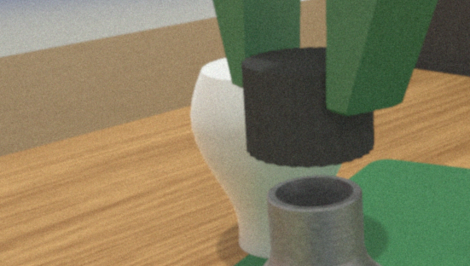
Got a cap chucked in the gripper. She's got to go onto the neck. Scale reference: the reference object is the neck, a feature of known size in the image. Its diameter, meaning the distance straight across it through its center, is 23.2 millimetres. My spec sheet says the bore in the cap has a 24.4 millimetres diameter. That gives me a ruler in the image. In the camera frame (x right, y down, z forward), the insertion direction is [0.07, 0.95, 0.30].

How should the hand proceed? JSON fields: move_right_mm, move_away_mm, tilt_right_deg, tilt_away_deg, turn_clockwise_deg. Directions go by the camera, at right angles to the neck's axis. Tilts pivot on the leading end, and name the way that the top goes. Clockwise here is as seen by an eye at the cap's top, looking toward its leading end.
{"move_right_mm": 0.3, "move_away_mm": 0.0, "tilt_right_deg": -1, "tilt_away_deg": 0, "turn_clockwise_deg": 0}
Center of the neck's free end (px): (314, 191)
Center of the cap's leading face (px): (310, 146)
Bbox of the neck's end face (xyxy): [268, 175, 359, 209]
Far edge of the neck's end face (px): (313, 175)
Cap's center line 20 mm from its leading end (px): (307, 63)
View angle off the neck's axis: 68°
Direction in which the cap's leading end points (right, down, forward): [0.05, 0.95, 0.30]
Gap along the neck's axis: 11.6 mm
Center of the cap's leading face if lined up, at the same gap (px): (311, 146)
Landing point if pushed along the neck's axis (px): (312, 191)
